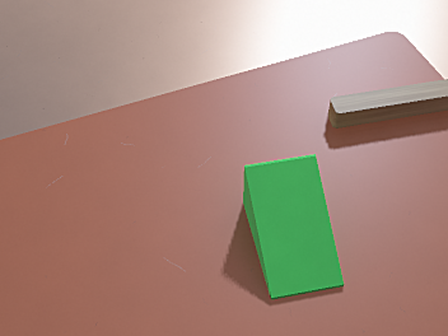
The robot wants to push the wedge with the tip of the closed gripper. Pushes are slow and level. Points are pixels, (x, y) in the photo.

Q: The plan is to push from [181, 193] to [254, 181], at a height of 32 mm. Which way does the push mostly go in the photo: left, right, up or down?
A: right

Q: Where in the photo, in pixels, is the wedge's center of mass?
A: [288, 217]

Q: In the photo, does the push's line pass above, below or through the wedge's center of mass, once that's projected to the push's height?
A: Above it

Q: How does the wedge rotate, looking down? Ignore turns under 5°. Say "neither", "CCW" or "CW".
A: CW
